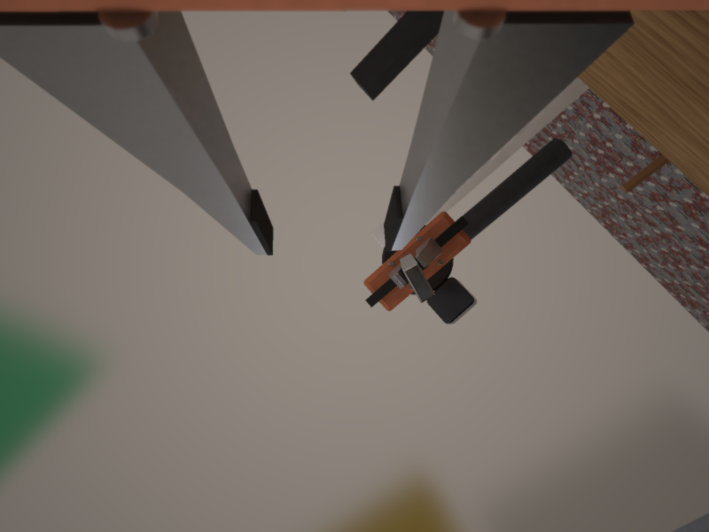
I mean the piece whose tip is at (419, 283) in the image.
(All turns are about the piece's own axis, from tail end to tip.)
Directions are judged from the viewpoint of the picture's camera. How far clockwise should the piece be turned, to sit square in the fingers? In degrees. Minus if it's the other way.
-13
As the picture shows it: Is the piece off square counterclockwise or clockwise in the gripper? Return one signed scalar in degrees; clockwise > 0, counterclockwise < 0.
13
